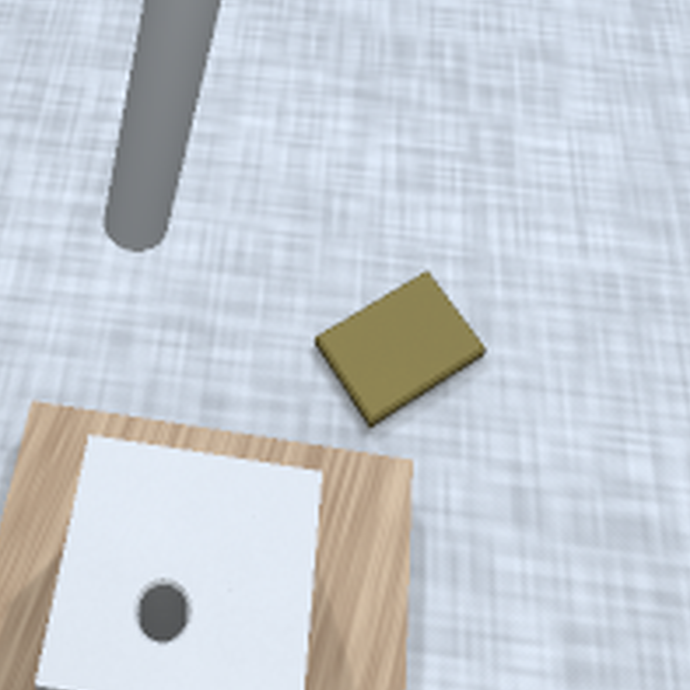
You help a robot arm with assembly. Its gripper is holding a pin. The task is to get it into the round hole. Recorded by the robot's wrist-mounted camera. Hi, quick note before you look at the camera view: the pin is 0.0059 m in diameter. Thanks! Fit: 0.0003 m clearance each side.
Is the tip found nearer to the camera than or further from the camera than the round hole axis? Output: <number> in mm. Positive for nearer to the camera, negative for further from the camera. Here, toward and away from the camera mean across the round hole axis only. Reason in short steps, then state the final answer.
Tip at (134, 226), round hole at (162, 611)
Gap along the axis ≈ 80.3 mm
Pushed straight in, it lands at (158, 552)
Its miss has a component of 59.7 px further from the camera
Scale that way ≈ 8.76 px/mm
Offset = 59.7 / 8.76 = 6.8 mm
Answer: -6.8

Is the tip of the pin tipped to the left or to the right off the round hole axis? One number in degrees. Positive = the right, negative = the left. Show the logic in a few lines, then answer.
Tip at (134, 226)
20 mm back along its center line: (164, 84)
If it were straight, that would be at (125, 95)
The difference has a component of 40.3 px to the right
At about 12.42 px/mm, that's 40.3 / 12.42 = 3.2 mm
Its upper end leans asin(3.2 / 20) = 9° that way, so its tip points to the left
Answer: -9

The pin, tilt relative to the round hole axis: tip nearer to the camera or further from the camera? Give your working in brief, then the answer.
Tip at (134, 226)
20 mm back along its center line: (164, 84)
If it were straight, that would be at (125, 95)
The difference has a component of 9.4 px further from the camera
At about 10.39 px/mm, that's 9.4 / 10.39 = 0.9 mm
Its upper end leans asin(0.9 / 20) = 3° that way, so its tip points nearer to the camera
Answer: nearer
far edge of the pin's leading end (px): (133, 205)
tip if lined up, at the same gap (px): (139, 299)
